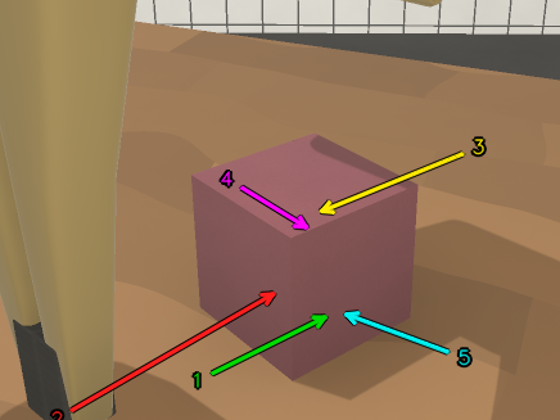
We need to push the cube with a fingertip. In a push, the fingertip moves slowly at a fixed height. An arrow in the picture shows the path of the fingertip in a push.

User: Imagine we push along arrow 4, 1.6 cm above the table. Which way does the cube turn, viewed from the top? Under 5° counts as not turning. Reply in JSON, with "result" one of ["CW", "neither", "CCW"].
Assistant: {"result": "CW"}
